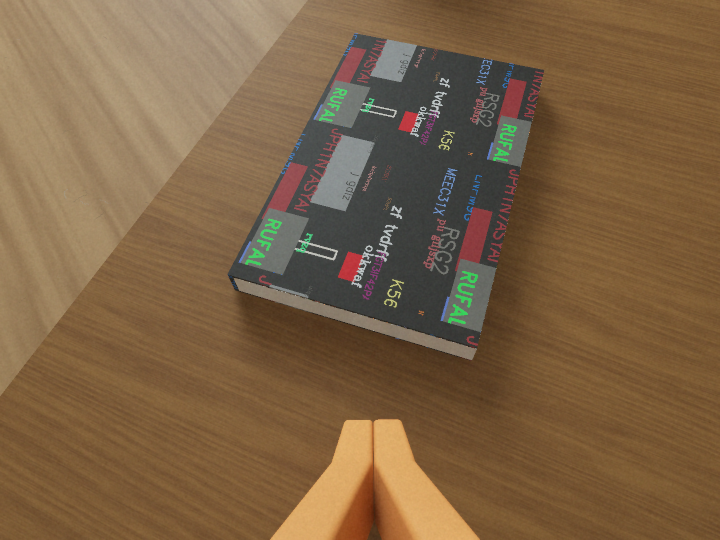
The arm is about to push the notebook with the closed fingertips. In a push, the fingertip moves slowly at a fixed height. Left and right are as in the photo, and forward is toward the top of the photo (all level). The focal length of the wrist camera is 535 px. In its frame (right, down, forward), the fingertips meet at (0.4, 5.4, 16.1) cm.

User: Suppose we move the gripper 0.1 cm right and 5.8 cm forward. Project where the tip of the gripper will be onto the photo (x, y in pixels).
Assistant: (374, 281)

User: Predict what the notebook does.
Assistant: It slides along with almost no turn.

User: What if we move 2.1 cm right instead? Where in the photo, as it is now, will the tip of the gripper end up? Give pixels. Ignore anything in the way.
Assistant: (442, 447)

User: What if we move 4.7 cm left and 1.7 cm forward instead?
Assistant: (226, 393)

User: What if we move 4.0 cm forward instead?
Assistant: (371, 327)
